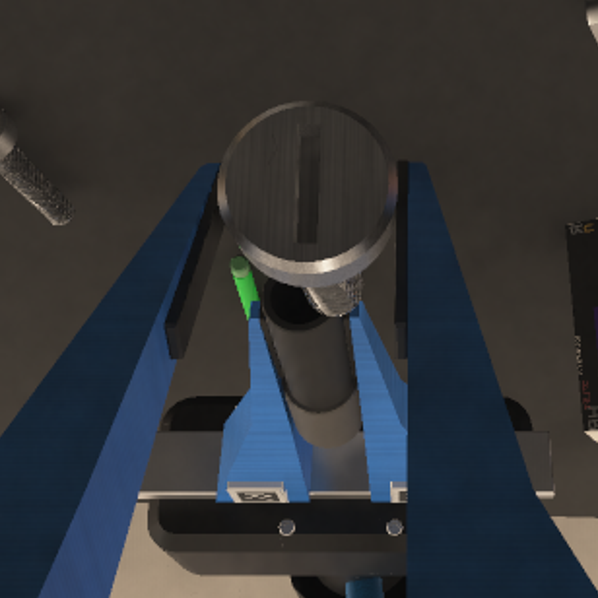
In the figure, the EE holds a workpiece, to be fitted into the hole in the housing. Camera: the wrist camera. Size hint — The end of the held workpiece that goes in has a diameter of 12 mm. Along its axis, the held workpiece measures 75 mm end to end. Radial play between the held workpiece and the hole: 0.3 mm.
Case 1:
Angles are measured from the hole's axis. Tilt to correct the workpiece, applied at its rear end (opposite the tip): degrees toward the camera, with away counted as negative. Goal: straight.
-16°
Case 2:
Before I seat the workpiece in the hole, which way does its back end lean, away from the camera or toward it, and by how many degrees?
Toward the camera, by 16 degrees.
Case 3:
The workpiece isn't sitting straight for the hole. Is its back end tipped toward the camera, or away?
Toward
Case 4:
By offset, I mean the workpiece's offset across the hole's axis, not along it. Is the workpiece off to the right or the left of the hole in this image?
The right
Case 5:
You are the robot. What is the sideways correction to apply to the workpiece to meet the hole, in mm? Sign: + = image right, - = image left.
-7.1 mm
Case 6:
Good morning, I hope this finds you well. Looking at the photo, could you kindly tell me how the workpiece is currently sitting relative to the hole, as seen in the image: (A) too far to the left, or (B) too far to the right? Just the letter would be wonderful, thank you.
B
